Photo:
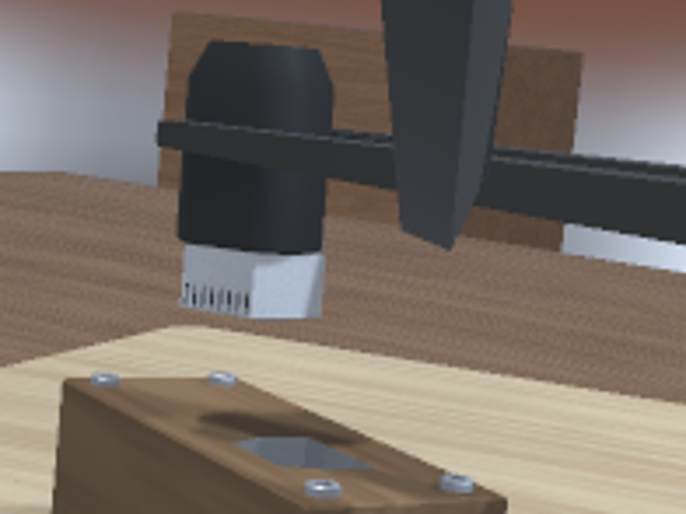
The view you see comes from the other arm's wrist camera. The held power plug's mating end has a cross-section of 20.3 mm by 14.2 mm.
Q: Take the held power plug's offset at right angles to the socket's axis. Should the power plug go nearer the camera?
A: Yes
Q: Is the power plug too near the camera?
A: No
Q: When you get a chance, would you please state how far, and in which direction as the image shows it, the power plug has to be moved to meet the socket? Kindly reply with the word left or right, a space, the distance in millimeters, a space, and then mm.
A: right 11 mm
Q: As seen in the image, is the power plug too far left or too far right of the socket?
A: Too far left
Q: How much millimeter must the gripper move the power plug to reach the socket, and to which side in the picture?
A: 11 mm to the right
